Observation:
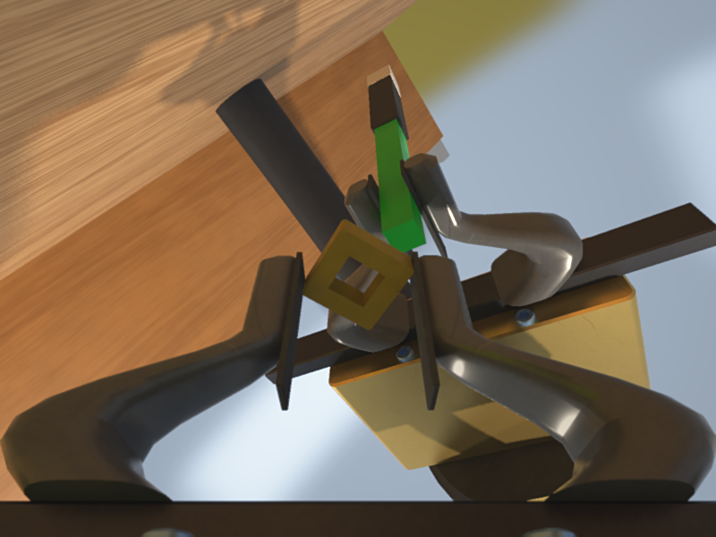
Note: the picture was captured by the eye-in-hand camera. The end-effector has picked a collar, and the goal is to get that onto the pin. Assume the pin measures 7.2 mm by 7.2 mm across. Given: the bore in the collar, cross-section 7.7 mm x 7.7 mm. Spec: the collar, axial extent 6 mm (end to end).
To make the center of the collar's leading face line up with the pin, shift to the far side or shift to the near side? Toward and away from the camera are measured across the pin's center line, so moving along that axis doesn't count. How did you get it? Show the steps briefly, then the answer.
Leading end at [357, 269], pin at [404, 238]
Gap along the axis ≈ 10.4 mm
Pushed straight on, it lands at [357, 236]
Its miss has a component of 5.2 px to the near side
Scale that way ≈ 3.7 px/mm
Offset = 5.2 / 3.7 = 1.4 mm
Answer: far side
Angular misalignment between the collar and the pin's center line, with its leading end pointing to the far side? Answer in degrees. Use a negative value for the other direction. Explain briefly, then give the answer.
If it were straight, the collar would be seen about 42° from end-on
It's seen about 26° from end-on
Its back end leans 42 - 26 = 16° to the near side, so its leading end points to the far side
Answer: 16
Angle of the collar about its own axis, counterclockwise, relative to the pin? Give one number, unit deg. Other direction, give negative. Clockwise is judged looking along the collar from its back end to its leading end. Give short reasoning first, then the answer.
Across its leading end, its midline runs from [323, 249] to [390, 287]
Matched to the pin, that would run from [338, 236] to [375, 299]
So it's rolled about 31° counterclockwise
Answer: 31
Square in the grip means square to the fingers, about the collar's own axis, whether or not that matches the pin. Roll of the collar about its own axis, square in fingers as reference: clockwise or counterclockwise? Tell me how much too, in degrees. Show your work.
Across its leading end, its midline runs from [323, 249] to [390, 287]
Square in the fingers, that would run from [318, 268] to [397, 269]
So it's rolled about 32° clockwise
Answer: 32° clockwise
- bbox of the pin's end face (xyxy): [382, 219, 426, 255]
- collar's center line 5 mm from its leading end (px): [356, 280]
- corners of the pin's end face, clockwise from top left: [382, 232], [413, 219], [426, 243], [396, 255]
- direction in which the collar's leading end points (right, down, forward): [0.03, -0.44, 0.90]
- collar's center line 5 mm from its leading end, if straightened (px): [357, 287]
